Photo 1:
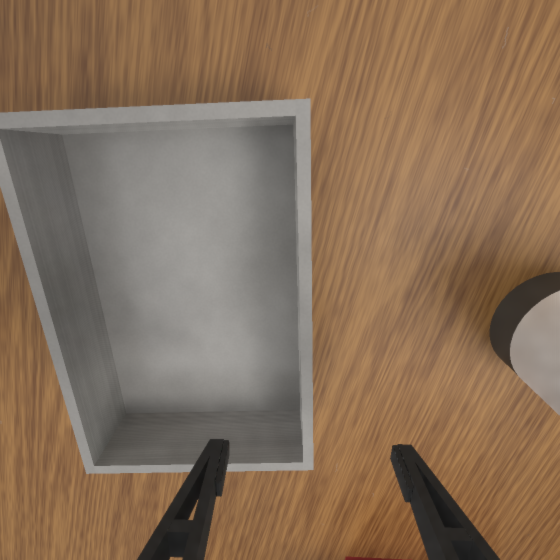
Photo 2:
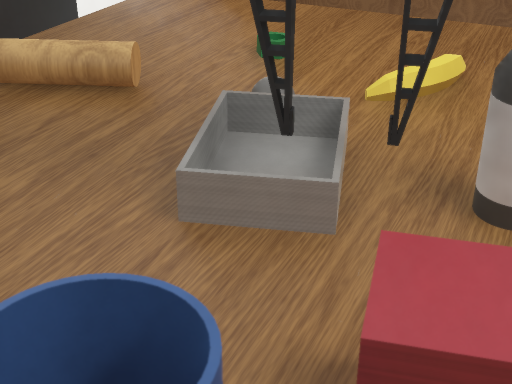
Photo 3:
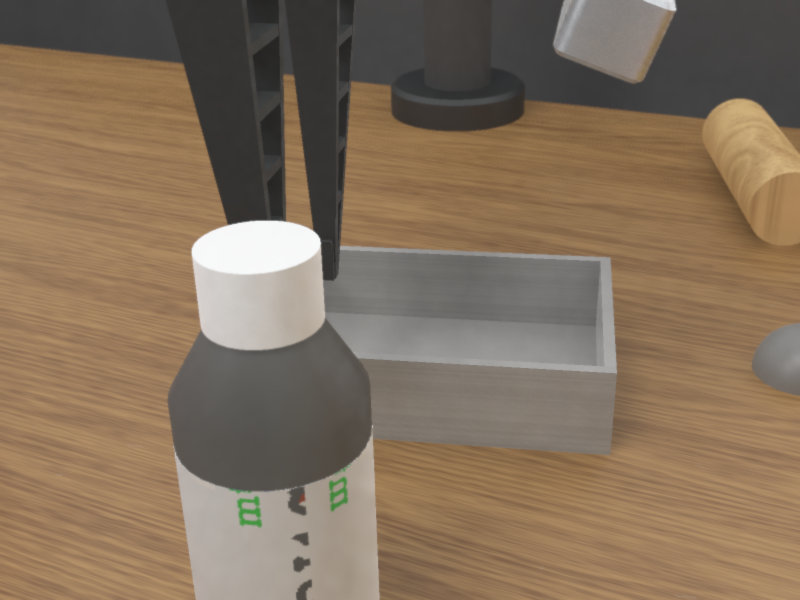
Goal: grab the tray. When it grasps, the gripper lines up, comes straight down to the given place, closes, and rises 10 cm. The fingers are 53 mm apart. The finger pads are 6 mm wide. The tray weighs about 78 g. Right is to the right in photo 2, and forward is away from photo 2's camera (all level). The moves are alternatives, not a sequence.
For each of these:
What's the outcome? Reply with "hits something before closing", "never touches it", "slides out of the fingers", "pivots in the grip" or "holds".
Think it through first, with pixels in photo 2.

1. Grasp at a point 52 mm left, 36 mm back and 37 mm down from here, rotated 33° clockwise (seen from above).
Open fingertips: (213, 210) and (280, 247)
Their height above the table: 10 mm
Way in: a finger hits the tray at (215, 173).
Answer: hits something before closing

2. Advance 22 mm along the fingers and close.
Open fingertips: (292, 168) and (383, 178)
Their height above the table: 26 mm
Way in: clear.
The fingers overlap it by 7 mm from their tips.
Width at the pads: 3 mm
Once gripped, the pads press on it head-on.
Weight: about 78 g
Center of mass: (272, 161), 59 mm horizontally from the middle of where it's gripped
The pads can hold that.
Answer: holds

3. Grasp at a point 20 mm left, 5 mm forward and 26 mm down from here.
Open fingertips: (258, 171) and (347, 180)
Their height above the table: 21 mm
Way in: clear.
The fingers overlap it by 12 mm from their tips.
Width at the pads: 4 mm
Once gripped, the pads press on it head-on.
Weight: about 78 g
Center of mass: (272, 161), 58 mm horizontally from the middle of where it's gripped
The pads can hold that.
Answer: holds
